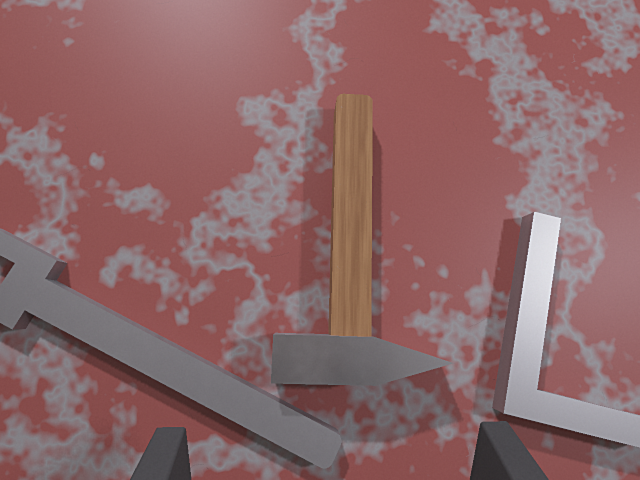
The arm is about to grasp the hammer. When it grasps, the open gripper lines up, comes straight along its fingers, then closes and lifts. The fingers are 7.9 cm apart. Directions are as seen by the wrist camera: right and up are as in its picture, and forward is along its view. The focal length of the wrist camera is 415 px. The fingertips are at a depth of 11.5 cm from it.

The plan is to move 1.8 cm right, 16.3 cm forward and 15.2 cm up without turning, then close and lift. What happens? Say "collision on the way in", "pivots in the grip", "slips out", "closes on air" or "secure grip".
pivots in the grip

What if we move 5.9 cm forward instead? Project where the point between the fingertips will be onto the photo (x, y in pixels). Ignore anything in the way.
(329, 382)

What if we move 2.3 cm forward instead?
(331, 418)

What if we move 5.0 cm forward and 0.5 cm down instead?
(330, 401)

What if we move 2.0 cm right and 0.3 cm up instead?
(407, 445)

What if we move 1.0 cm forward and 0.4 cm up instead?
(333, 424)
